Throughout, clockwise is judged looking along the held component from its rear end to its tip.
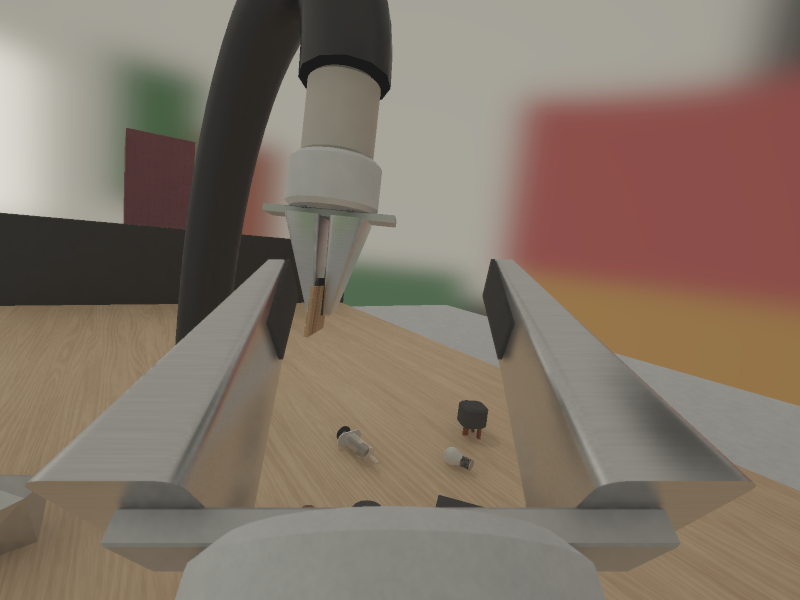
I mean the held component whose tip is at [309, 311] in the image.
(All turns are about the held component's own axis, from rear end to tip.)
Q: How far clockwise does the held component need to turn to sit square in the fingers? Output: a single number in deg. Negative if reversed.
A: +2
